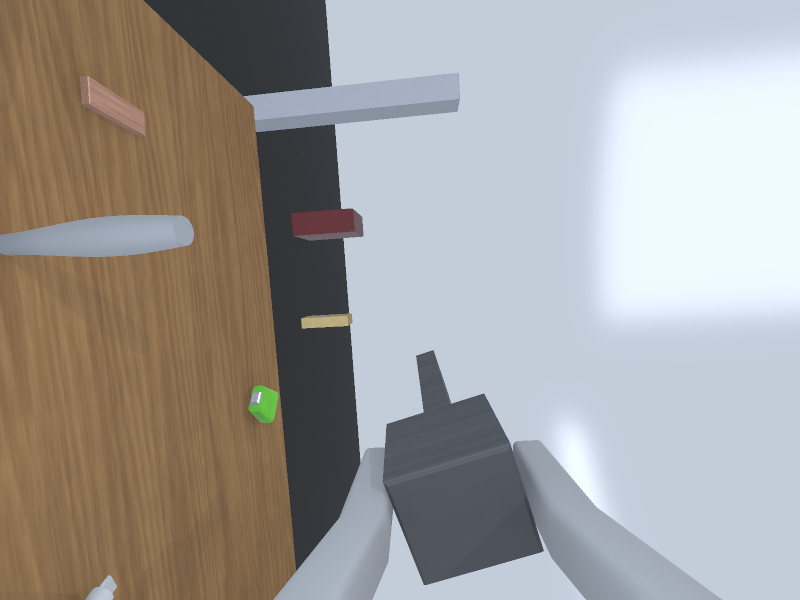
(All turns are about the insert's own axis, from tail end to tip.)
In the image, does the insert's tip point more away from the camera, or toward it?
Away
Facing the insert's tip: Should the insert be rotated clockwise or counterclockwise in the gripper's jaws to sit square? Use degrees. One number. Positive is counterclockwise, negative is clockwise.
15
